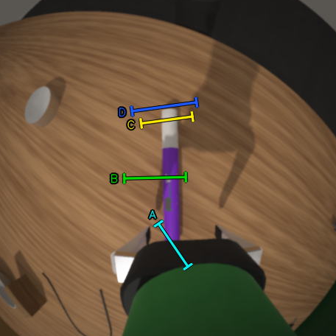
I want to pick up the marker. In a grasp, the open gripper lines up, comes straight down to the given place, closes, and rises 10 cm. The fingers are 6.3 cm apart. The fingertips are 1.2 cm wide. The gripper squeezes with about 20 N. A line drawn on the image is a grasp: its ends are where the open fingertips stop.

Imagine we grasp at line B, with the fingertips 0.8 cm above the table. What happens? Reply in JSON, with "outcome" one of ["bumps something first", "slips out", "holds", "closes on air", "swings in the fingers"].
{"outcome": "holds"}
